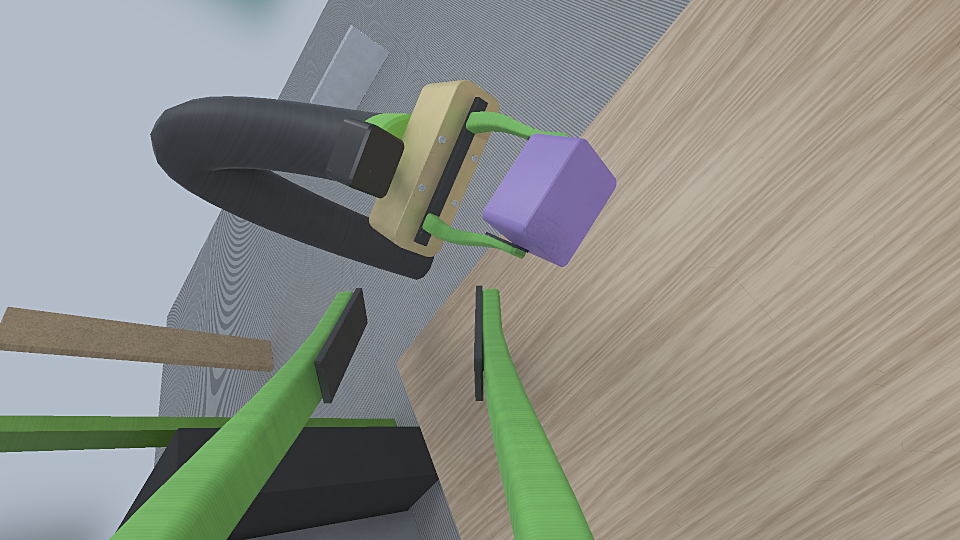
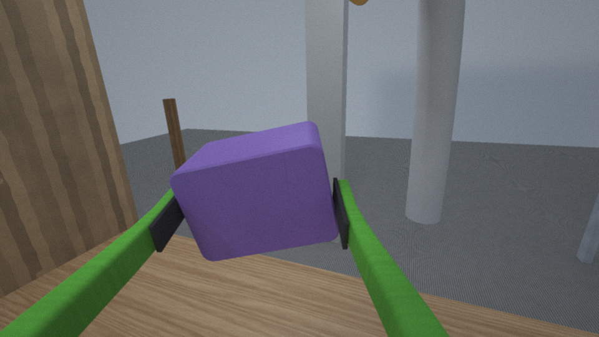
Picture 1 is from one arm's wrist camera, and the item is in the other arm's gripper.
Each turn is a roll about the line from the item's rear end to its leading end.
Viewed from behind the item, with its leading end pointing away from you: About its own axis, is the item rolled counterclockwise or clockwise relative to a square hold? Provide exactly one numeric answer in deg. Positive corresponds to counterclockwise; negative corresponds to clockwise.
11
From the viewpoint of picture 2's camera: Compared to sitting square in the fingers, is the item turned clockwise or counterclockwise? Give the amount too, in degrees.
11 degrees counterclockwise
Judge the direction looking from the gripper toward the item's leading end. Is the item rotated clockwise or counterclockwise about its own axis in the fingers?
counterclockwise
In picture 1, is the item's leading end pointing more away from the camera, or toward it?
toward
